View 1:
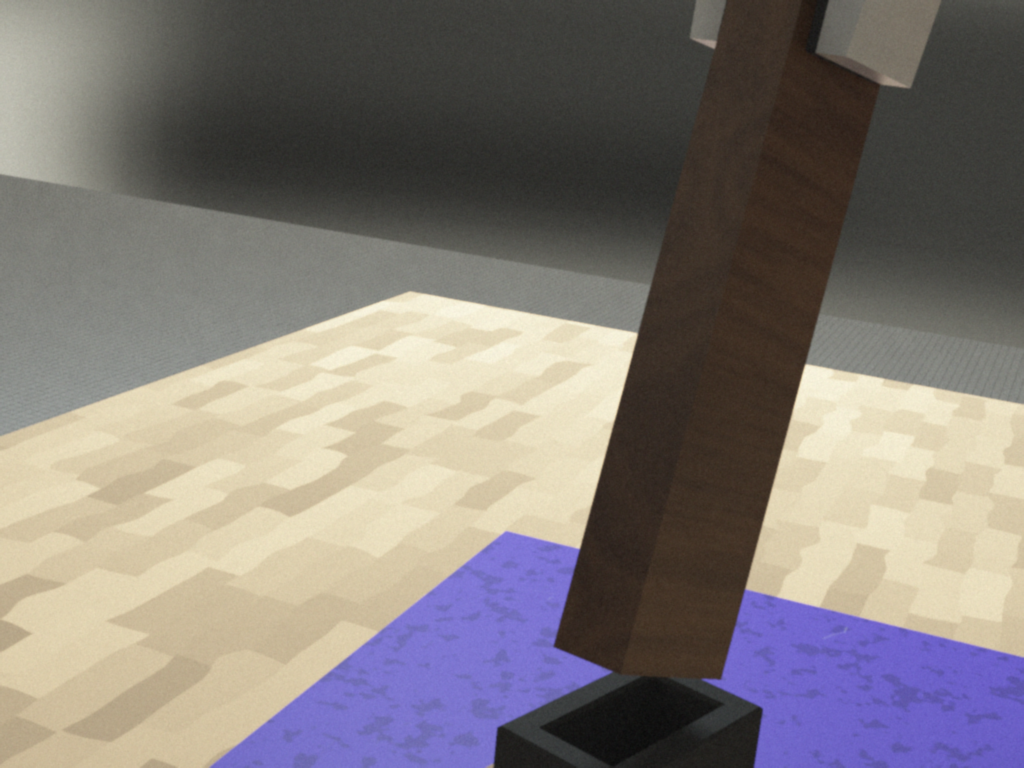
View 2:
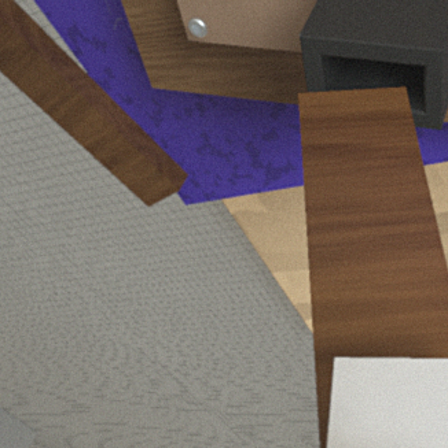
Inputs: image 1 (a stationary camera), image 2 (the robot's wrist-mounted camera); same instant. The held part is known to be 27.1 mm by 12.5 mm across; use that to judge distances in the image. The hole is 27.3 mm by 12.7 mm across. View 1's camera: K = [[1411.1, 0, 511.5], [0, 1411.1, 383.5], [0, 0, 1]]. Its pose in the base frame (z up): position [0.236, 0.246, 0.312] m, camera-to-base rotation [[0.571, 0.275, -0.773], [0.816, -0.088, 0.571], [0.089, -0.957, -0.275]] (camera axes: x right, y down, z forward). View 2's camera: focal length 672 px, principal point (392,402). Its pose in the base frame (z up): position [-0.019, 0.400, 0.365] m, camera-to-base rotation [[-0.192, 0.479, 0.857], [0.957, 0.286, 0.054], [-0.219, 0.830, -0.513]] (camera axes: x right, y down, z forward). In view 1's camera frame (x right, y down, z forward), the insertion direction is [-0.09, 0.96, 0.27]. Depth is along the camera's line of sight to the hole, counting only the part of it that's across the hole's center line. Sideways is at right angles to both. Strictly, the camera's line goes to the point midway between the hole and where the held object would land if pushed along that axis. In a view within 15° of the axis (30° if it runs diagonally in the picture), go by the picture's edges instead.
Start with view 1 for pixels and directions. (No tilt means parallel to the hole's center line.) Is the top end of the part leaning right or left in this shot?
Right.
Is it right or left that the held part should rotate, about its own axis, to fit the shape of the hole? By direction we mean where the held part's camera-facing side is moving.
right
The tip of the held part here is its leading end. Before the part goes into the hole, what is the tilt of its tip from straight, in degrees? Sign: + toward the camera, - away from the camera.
+18°
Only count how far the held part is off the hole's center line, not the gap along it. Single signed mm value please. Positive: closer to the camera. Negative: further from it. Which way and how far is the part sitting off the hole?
3.2
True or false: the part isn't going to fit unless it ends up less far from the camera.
False
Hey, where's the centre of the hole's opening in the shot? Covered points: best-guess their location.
(634,715)
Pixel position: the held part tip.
(639,664)
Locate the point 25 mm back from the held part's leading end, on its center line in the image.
(683,501)
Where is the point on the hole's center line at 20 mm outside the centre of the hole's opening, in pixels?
(649,596)
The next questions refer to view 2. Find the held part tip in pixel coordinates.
(353,113)
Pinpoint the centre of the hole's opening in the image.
(372,85)
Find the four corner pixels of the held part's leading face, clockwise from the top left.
(298,93), (405,87), (404,131), (303,138)
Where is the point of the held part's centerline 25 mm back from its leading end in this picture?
(361,171)
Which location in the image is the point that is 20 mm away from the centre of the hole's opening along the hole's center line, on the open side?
(353,132)
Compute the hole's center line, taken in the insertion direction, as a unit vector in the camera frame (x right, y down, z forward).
[0.22, -0.83, 0.51]
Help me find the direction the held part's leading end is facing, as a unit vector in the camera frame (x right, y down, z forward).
[-0.11, -0.81, 0.58]
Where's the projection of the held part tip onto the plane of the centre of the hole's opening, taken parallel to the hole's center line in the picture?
(362,89)
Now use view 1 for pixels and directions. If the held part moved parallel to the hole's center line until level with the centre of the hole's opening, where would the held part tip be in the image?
(631,725)
